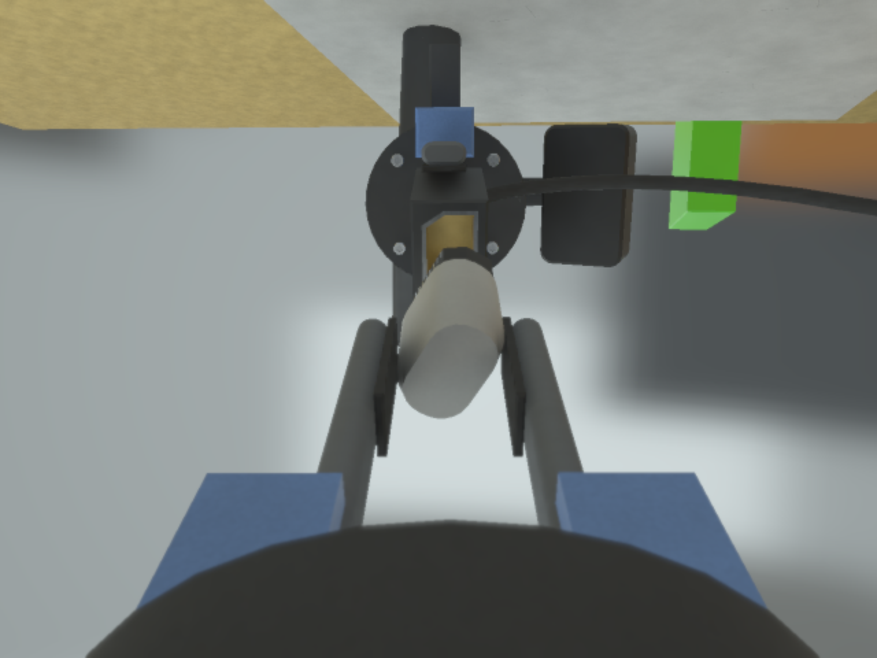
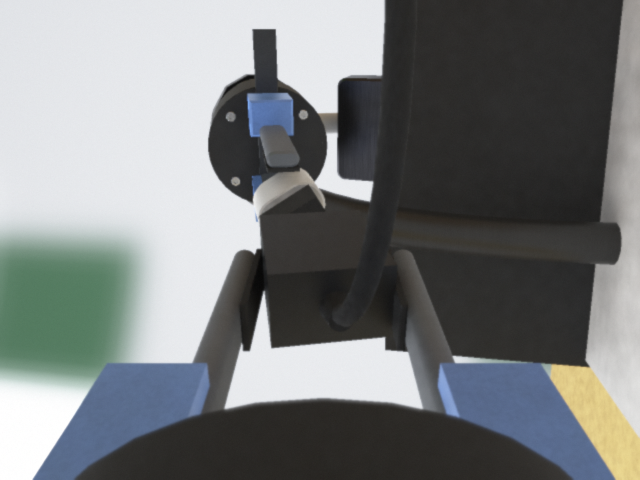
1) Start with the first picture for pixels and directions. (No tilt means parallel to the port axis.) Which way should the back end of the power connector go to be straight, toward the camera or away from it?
Toward the camera, by 2.9°.
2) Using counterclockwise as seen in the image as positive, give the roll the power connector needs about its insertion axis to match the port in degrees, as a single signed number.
30.3
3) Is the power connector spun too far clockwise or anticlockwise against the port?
clockwise
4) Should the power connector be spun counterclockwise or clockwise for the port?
Counterclockwise
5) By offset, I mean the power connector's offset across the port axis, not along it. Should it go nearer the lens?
Yes
